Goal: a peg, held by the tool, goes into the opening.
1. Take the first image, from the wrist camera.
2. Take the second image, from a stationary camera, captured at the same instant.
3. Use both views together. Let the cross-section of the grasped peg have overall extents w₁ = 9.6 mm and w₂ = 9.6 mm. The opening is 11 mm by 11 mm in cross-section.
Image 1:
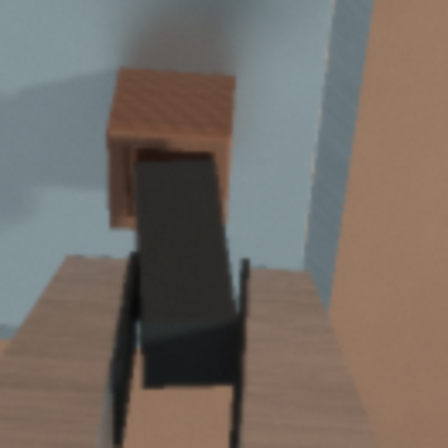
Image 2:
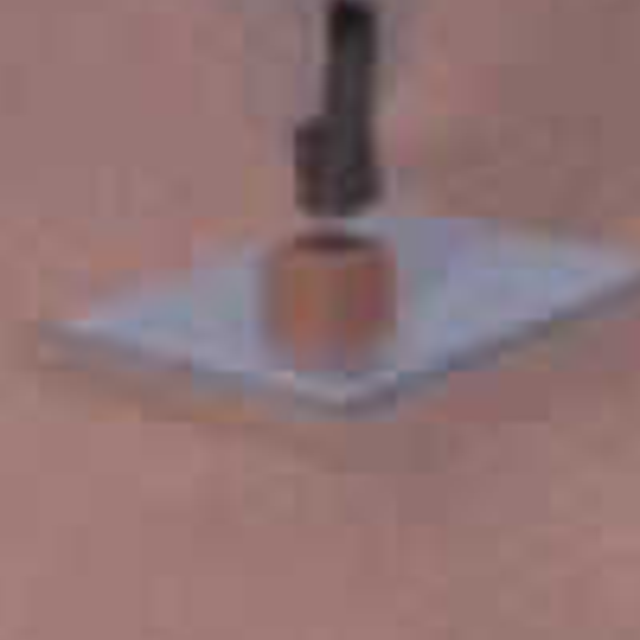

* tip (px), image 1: [174, 194]
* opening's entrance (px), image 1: [167, 187]
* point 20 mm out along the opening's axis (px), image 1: [153, 292]
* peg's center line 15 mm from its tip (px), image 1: [182, 277]
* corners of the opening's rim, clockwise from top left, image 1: [124, 147], [212, 154], [209, 224], [125, 218]
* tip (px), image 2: [340, 206]
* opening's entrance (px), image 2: [325, 242]
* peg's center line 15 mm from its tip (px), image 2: [331, 118]
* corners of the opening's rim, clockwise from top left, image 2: [278, 244], [321, 228], [373, 240], [329, 256]
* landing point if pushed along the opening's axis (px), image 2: [340, 249]
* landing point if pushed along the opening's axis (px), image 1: [178, 160]
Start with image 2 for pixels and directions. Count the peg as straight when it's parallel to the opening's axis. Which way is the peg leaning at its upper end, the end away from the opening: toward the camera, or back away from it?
Toward the camera
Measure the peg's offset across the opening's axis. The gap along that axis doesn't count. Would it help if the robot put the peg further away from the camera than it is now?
Yes
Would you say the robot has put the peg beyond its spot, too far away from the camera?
No
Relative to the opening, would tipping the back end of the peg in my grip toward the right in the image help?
Yes
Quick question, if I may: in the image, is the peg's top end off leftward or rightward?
It is off 5° leftward.
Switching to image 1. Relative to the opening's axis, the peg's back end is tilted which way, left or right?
right
